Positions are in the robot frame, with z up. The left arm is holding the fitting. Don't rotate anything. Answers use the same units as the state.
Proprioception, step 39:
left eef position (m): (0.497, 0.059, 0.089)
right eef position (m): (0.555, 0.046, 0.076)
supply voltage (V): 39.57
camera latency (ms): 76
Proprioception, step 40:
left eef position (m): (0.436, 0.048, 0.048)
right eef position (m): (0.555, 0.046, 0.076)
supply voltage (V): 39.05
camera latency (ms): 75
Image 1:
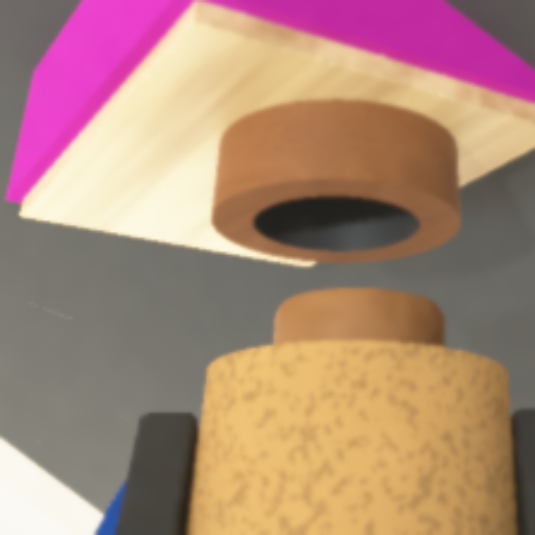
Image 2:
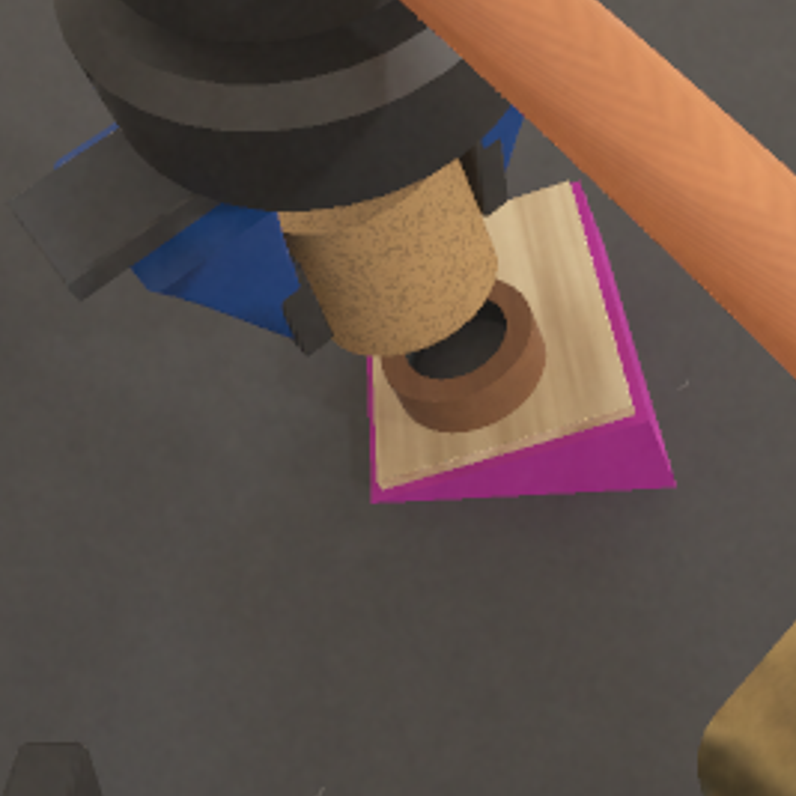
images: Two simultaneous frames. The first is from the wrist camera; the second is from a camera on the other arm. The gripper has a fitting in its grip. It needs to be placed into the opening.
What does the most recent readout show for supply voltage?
39.05 V

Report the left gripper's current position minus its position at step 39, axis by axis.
(-0.061, -0.011, -0.041)
